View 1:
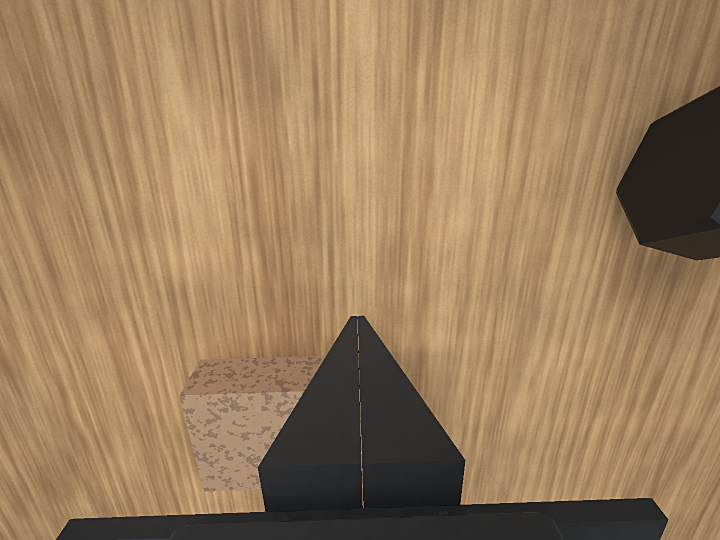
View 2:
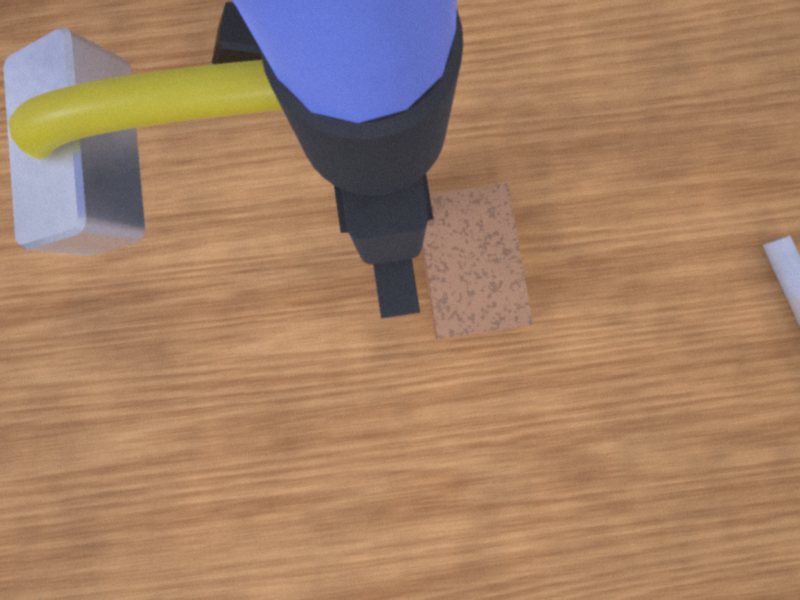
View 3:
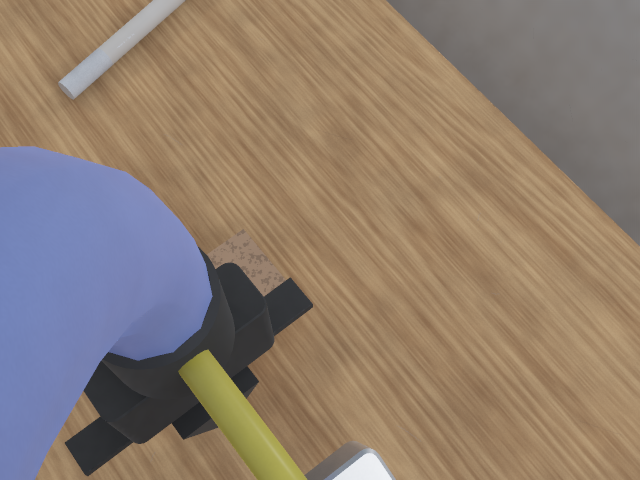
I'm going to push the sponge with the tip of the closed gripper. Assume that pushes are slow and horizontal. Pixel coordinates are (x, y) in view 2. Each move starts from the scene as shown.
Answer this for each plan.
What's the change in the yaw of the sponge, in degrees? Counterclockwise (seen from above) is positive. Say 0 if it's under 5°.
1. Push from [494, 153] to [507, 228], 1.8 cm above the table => -13
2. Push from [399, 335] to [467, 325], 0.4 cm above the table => 26
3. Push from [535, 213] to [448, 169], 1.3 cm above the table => 30
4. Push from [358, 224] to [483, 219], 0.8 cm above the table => -43
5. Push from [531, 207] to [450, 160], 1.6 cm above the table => 23
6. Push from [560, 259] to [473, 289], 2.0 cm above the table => -30
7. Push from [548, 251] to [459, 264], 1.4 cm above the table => 0
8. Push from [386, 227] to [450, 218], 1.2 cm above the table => -25
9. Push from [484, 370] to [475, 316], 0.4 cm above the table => 0
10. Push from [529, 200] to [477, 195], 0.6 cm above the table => 22
